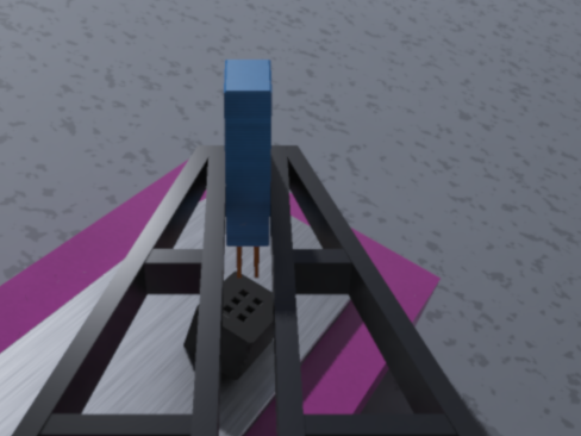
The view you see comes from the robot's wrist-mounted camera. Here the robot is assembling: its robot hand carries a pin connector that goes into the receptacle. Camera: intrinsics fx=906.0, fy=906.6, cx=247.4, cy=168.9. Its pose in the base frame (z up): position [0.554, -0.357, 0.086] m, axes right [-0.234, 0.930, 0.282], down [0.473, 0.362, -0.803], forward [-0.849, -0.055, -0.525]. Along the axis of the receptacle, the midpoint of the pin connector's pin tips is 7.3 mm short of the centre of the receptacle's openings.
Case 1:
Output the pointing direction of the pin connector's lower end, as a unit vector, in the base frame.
[-0.11, 0.26, -0.96]
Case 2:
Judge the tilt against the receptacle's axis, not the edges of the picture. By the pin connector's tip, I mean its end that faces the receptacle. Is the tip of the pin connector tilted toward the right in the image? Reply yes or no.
yes
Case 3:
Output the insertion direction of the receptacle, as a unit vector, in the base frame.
[0.00, 0.00, -1.00]
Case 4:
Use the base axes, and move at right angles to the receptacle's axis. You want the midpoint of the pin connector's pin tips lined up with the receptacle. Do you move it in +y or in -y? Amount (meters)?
+y, 0.0015 m
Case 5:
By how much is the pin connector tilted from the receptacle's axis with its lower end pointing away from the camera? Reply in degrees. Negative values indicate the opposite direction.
6
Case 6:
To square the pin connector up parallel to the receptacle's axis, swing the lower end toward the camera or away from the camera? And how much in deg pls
toward, 6°
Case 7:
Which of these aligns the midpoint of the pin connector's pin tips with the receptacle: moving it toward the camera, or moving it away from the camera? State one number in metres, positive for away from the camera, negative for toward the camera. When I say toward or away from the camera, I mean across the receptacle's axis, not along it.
-0.0004
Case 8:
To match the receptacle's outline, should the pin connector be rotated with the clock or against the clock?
with
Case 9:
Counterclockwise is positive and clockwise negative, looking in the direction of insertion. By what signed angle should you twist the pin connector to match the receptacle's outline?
-30°
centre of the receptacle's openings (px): [243, 305]
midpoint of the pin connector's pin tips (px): [247, 264]
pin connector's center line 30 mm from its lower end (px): [247, 92]
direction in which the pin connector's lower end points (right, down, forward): [0.00, 0.81, 0.58]
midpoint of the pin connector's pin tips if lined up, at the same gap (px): [256, 269]
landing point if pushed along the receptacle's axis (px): [234, 300]
